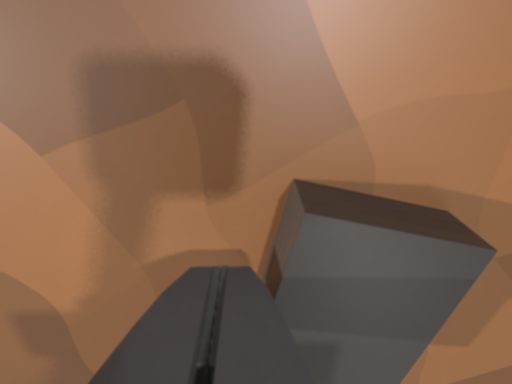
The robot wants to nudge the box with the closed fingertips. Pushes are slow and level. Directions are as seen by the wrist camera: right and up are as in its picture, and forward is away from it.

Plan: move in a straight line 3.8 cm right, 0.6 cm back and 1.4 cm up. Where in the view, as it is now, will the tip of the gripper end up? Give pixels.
(342, 240)

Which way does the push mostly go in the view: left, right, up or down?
right

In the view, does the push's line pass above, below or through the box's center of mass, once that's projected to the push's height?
Above it

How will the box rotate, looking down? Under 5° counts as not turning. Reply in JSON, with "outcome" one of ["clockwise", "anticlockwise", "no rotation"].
{"outcome": "clockwise"}

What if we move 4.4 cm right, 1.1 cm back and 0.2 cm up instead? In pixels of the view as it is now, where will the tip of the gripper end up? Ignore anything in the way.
(365, 285)
